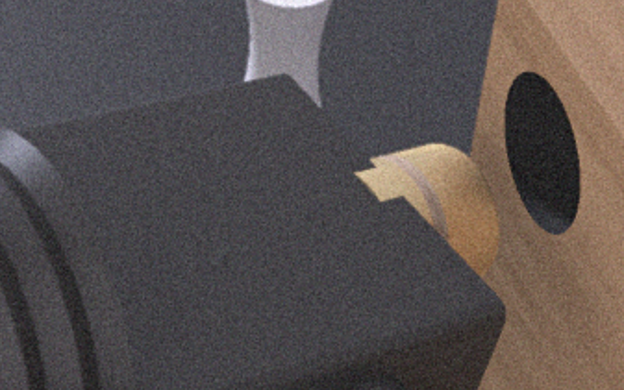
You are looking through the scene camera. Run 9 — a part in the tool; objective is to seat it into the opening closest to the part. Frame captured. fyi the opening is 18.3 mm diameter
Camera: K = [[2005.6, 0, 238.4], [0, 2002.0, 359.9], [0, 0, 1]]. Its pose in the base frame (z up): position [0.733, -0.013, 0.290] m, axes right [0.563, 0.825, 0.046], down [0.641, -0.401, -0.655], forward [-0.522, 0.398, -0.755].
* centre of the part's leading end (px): (452, 215)
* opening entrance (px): (541, 153)
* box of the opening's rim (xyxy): [504, 71, 580, 234]
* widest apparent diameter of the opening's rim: 166 px
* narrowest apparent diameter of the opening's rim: 70 px
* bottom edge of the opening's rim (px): (558, 234)
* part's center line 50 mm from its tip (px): (53, 323)
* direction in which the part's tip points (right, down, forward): [0.82, -0.25, 0.52]
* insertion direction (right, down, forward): [0.94, -0.23, 0.26]
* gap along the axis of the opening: 11 mm
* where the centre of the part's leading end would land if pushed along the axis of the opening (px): (547, 193)

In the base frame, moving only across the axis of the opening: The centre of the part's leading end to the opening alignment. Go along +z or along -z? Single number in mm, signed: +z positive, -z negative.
3

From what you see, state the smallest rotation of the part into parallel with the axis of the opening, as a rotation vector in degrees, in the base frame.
[11, -3, -12]

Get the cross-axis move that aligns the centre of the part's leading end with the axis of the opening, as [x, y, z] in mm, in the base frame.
[-2.7, 0.7, 3.4]

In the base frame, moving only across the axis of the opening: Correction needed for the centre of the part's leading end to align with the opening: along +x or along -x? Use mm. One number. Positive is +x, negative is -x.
-3

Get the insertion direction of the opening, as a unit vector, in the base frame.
[0.25, 0.97, 0.00]

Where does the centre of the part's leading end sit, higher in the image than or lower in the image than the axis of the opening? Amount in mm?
lower, 4 mm

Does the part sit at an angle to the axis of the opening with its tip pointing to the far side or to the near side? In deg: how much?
far side, 17°

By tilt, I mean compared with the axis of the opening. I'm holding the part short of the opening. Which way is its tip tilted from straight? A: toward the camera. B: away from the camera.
B
